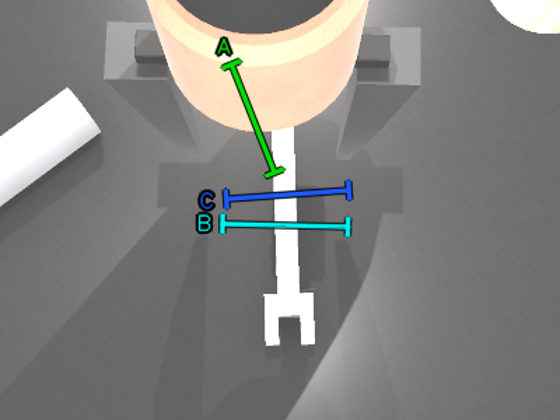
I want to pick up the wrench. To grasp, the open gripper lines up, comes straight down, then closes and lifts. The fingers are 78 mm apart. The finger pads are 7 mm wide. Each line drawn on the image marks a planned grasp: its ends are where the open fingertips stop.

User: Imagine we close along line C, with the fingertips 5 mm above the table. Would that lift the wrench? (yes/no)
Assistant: yes
